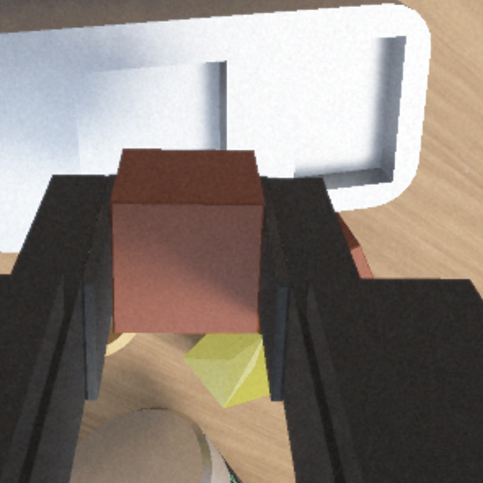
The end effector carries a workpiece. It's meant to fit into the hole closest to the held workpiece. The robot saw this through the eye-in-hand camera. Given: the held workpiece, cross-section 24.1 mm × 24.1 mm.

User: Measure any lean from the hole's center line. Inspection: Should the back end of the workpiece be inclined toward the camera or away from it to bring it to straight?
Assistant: The back end should be inclined 7° away from the camera.
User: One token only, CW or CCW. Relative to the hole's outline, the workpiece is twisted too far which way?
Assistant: CW
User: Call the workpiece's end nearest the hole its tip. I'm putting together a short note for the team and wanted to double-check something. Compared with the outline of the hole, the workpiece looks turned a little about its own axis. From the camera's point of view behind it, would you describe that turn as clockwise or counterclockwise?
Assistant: Clockwise
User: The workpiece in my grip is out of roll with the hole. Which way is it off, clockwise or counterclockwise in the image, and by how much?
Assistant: Clockwise, by 3°.
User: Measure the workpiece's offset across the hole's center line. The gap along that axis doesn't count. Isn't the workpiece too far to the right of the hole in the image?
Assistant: Yes
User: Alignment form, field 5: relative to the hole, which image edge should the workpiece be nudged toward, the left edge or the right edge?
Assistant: Left edge
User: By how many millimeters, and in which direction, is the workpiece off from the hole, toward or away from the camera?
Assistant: 4.6 mm away from the camera
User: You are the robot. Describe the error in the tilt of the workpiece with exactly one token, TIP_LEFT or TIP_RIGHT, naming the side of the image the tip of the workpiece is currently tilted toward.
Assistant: TIP_RIGHT
